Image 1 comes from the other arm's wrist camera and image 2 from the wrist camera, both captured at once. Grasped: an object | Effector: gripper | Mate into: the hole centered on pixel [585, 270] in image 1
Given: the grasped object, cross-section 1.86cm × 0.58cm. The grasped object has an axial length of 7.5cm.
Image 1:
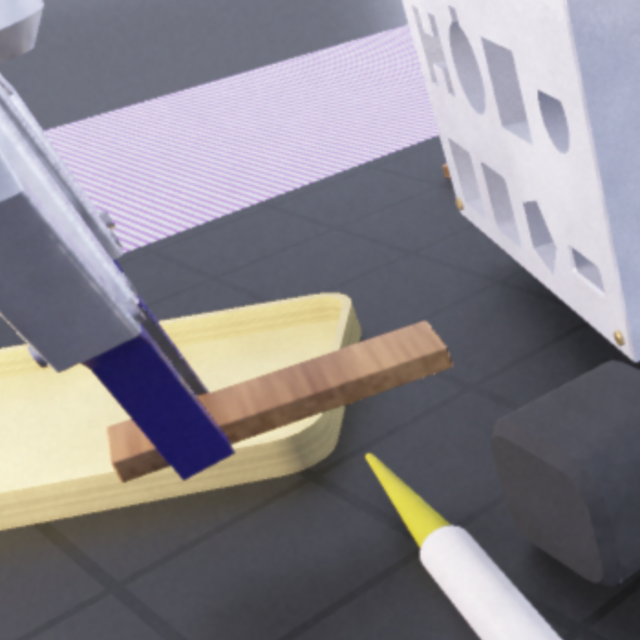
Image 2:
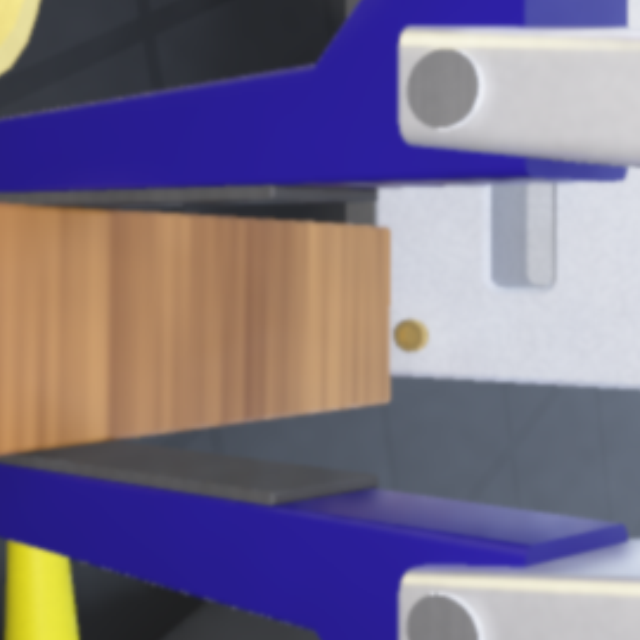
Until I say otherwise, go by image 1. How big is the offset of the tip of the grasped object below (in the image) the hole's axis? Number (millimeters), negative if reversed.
5.9

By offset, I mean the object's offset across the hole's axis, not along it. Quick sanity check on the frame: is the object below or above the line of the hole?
Below

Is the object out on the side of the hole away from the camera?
No

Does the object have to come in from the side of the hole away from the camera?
No

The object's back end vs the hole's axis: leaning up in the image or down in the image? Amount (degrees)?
0°

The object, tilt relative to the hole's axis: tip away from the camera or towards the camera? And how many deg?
towards, 1°
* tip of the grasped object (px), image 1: (439, 343)
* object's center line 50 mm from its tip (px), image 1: (231, 414)
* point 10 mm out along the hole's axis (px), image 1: (552, 281)
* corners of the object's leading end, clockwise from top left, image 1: (427, 321), (447, 347), (453, 365), (432, 338)
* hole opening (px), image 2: (518, 207)
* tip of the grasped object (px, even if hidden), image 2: (365, 314)
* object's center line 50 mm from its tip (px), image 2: (109, 323)
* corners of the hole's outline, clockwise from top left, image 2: (488, 127), (550, 125), (550, 288), (487, 287)
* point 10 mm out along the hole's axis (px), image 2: (491, 205)
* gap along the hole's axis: 45.4 mm
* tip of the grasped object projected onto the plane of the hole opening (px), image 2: (512, 302)
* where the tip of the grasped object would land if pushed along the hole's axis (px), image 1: (604, 287)
